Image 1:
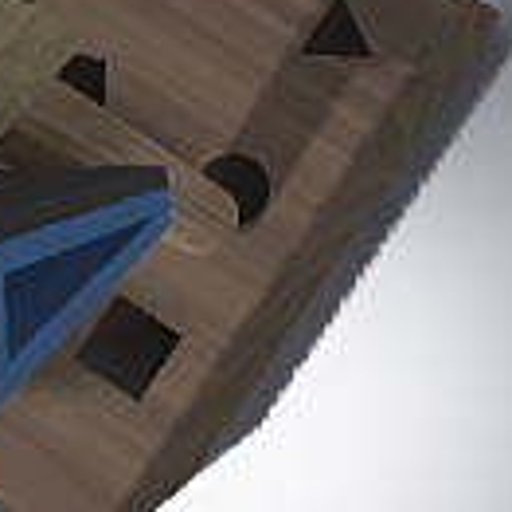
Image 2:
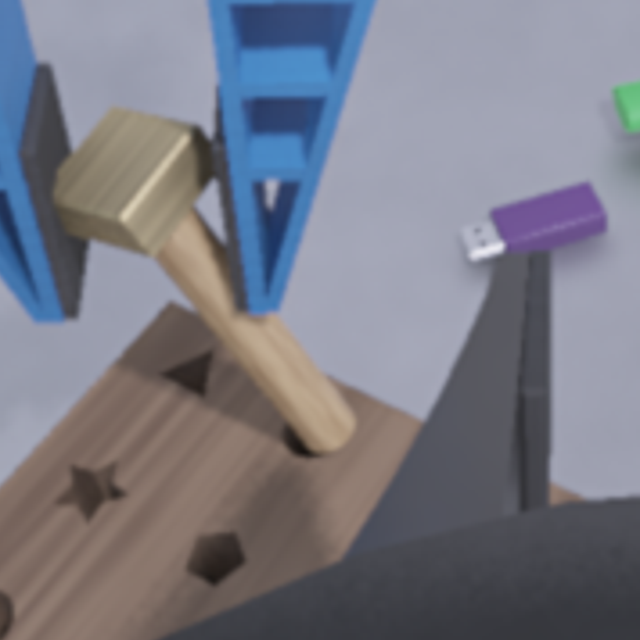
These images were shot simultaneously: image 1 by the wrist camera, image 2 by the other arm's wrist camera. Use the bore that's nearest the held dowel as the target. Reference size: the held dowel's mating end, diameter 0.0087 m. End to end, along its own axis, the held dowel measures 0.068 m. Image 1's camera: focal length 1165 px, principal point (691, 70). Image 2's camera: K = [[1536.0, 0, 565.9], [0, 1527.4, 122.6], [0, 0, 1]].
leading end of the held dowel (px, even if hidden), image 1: (206, 220)
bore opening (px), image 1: (233, 190)
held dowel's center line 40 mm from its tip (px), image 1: (55, 134)
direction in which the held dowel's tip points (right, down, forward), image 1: [-0.03, 0.33, 0.94]
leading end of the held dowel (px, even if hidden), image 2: (331, 430)
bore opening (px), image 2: (311, 433)
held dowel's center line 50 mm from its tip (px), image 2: (181, 241)
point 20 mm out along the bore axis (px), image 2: (295, 360)
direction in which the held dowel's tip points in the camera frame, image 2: [0.31, 0.66, 0.69]
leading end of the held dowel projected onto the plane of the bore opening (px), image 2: (334, 442)
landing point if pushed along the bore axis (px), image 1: (217, 217)

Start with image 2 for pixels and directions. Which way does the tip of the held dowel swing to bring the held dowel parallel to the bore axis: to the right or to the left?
left

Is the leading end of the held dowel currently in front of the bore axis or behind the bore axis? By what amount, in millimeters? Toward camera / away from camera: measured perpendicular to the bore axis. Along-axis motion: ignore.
in front, 3 mm

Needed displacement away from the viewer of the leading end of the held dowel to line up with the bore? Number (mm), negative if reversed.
3

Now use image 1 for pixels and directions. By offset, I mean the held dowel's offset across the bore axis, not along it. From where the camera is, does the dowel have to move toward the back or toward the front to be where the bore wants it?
front

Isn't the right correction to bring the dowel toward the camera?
Yes
